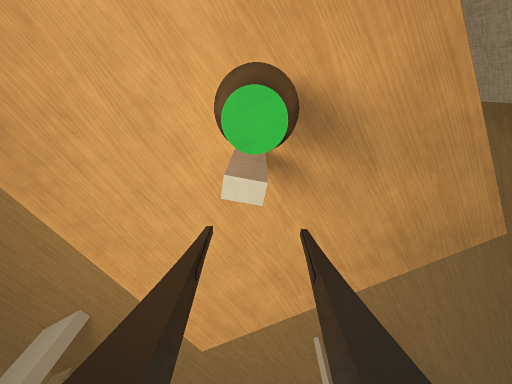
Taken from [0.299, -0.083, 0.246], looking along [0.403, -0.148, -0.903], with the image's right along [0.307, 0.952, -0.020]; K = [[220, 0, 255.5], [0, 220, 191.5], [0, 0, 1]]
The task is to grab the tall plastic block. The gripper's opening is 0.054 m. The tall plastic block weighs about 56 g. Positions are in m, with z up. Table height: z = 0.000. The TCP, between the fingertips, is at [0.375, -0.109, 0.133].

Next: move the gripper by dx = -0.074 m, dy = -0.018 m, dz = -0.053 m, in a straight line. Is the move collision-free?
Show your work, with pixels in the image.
Path of the gripper's tip: [256, 230] to [202, 110]
Height above the table: 0.133 m to 0.080 m
After 0.056 m, a finger hits the bottle at [263, 152].
Answer: No

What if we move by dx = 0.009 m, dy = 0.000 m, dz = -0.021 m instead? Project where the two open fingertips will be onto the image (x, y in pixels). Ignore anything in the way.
[223, 221] and [298, 224]

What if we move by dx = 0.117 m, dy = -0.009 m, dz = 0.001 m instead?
[257, 343] and [321, 345]

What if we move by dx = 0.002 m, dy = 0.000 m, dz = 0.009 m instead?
[211, 240] and [303, 243]

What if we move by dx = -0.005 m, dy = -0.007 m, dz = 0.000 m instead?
[198, 225] and [286, 227]

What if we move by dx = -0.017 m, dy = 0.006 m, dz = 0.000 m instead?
[211, 203] and [303, 206]

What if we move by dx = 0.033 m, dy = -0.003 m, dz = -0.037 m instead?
[233, 236] and [298, 238]

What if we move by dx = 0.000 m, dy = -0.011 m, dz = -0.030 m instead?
[207, 209] and [279, 211]

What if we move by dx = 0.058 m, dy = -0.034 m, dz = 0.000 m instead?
[201, 301] and [273, 304]
